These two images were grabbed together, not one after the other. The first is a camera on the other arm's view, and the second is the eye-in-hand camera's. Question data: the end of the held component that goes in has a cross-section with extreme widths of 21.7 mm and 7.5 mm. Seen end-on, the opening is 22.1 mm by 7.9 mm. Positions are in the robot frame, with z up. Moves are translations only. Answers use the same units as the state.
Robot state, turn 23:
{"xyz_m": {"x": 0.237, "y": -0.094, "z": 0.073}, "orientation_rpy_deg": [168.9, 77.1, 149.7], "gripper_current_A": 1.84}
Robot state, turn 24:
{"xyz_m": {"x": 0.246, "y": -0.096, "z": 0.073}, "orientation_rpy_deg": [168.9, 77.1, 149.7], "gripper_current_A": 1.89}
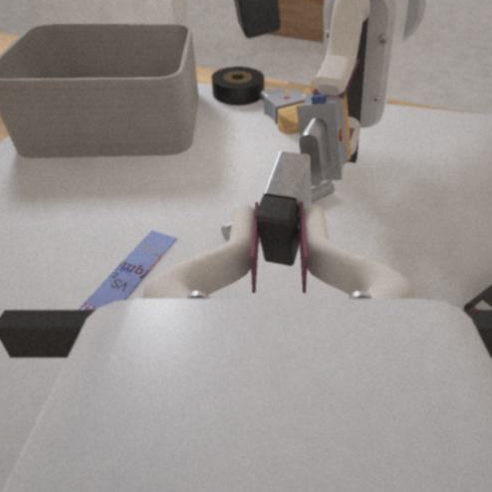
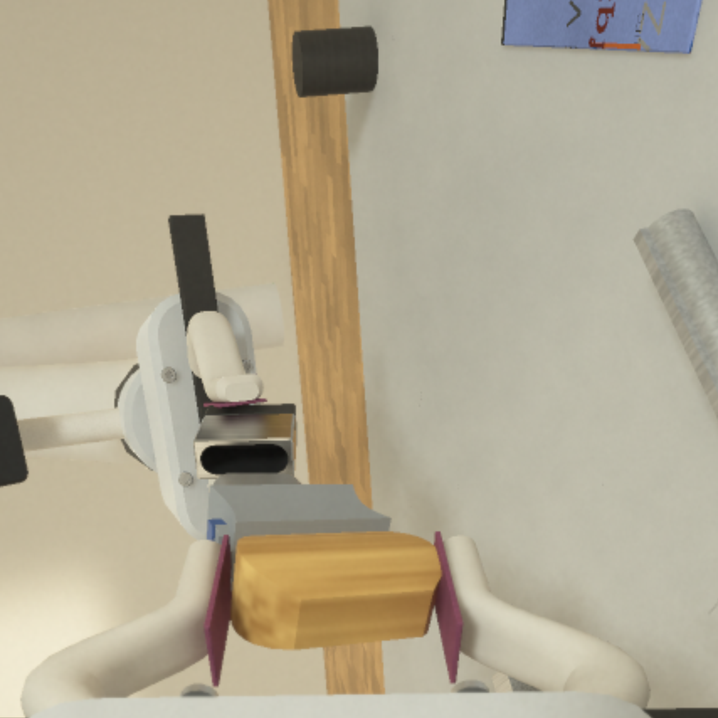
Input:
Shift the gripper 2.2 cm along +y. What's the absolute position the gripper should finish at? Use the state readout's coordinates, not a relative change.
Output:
{"x": 0.246, "y": -0.074, "z": 0.073}
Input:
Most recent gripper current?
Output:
1.89 A
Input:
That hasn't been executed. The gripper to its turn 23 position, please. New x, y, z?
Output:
{"x": 0.237, "y": -0.094, "z": 0.073}
